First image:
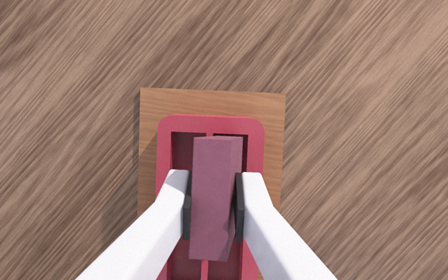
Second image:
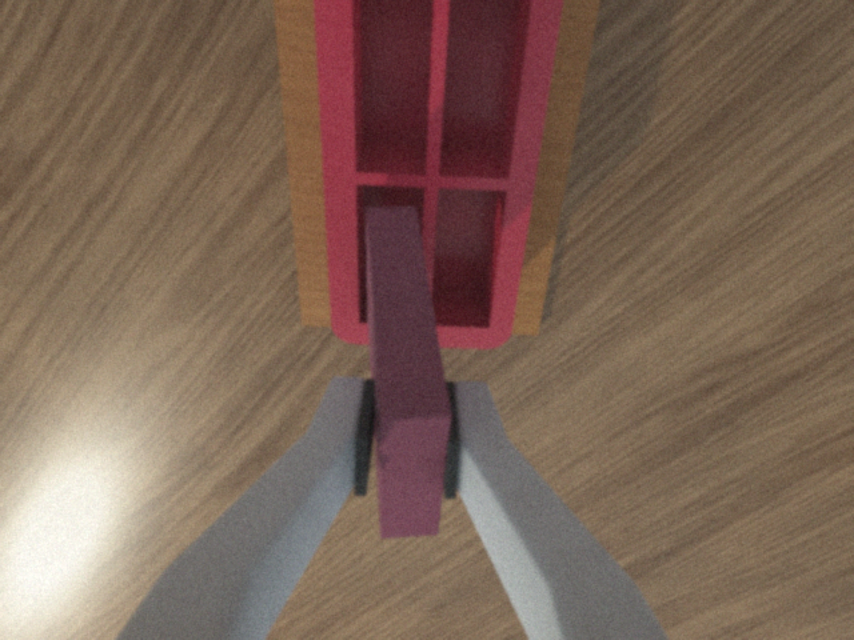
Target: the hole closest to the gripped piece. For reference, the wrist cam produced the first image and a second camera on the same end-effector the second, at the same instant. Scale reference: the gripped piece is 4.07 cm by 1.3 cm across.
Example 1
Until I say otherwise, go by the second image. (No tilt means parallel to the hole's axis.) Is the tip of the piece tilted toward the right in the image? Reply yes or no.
no

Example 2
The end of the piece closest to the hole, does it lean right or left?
It leans left.

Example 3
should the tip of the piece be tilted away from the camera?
yes

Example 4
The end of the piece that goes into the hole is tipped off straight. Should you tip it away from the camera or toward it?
away

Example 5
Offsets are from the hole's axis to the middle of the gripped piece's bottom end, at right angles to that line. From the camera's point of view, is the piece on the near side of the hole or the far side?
The far side.

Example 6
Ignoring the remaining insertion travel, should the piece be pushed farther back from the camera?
No.
